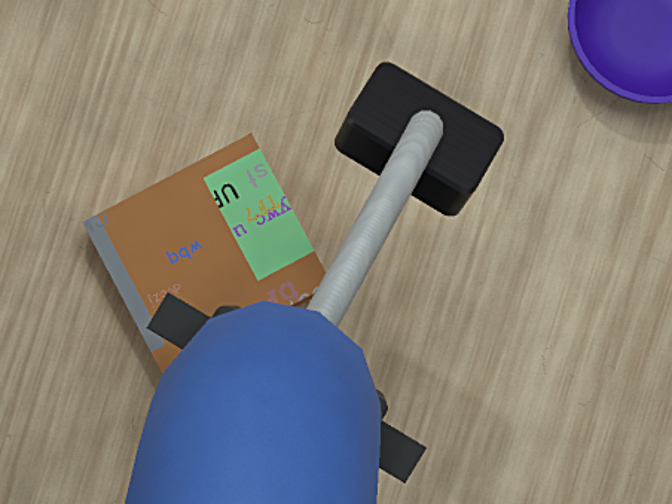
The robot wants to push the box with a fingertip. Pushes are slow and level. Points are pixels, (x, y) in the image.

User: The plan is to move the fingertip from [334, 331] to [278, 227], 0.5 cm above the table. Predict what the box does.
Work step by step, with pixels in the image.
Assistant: In the image, it goes mostly up.
The center of mass is at [207, 256].
The push's line passes right of the center of mass.
Pushing up, right of the center of mass, turns it counterclockwise.
Answer: It slides, and turns counterclockwise by about 35° (seen from above).
